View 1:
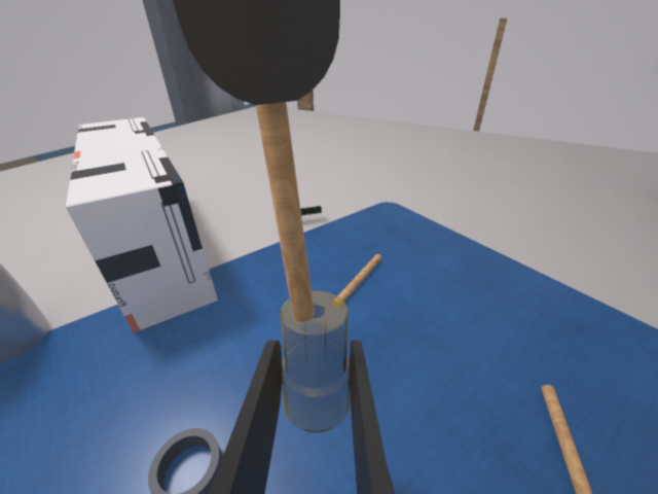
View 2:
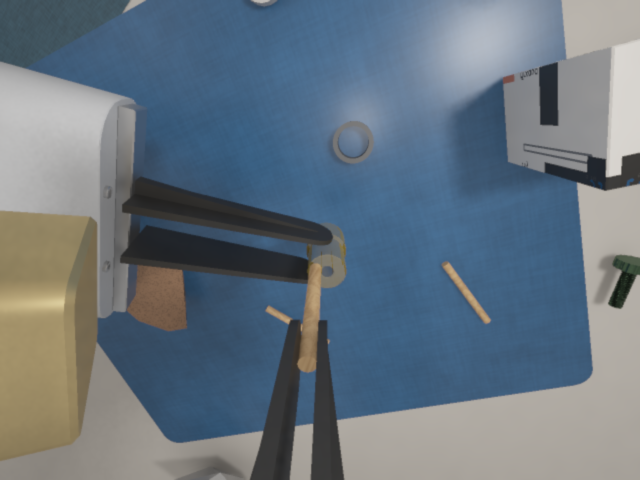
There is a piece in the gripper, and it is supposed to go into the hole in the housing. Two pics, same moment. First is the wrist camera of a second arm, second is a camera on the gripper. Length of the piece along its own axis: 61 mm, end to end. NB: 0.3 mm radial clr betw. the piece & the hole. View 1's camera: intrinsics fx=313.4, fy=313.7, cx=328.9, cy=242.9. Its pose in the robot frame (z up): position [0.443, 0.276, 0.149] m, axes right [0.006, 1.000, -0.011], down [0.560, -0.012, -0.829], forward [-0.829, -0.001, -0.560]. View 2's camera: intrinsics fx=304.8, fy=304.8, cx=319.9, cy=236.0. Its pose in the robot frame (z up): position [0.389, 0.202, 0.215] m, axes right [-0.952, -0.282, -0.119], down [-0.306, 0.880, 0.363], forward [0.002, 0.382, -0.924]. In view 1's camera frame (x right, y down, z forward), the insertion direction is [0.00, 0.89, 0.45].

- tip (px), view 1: [303, 314]
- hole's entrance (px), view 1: [314, 309]
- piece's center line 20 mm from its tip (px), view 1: [293, 245]
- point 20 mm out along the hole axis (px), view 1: [312, 244]
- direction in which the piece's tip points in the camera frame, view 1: [0.08, 0.87, 0.49]
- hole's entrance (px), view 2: [327, 272]
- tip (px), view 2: [315, 268]
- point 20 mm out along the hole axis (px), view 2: [328, 296]
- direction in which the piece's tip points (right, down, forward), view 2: [0.02, -0.33, 0.94]
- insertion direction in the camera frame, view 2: [0.00, -0.41, 0.91]
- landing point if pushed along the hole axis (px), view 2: [315, 264]
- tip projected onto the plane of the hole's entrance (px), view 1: [304, 325]

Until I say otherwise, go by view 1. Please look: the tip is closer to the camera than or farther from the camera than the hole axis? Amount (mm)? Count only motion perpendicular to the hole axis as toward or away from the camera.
6.2 mm closer

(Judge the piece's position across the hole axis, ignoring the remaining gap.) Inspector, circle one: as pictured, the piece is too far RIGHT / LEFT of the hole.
Left

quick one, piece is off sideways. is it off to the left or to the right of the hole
to the left

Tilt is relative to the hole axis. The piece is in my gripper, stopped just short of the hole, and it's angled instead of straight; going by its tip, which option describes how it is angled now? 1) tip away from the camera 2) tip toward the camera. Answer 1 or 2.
1

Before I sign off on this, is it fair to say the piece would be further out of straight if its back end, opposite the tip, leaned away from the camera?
No

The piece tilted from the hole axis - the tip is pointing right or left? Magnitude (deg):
5° right

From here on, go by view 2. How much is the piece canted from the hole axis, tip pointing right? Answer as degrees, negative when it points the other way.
1

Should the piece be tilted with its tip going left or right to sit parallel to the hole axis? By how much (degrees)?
1° left

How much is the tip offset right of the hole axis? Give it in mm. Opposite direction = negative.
-5.4
